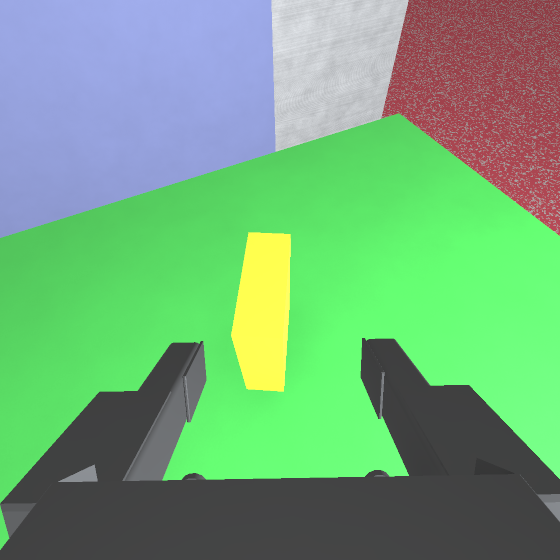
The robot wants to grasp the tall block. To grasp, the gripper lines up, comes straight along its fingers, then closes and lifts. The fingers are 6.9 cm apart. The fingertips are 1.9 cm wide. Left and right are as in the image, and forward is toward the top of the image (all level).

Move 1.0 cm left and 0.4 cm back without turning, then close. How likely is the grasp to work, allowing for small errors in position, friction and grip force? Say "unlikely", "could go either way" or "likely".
could go either way
